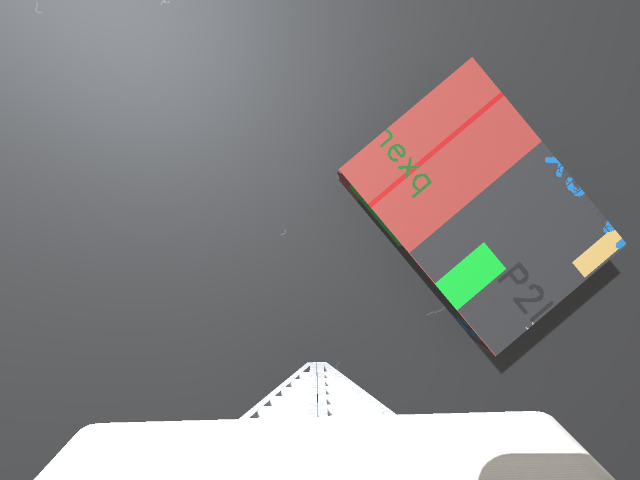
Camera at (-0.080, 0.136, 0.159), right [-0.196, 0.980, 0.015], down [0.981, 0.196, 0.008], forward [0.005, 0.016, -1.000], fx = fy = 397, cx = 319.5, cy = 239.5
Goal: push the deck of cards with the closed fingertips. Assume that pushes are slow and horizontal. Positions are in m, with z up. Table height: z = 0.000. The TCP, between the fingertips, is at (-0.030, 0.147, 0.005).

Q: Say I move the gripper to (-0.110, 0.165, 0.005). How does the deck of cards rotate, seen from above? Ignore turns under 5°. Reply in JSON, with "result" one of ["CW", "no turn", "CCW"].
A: {"result": "CW"}
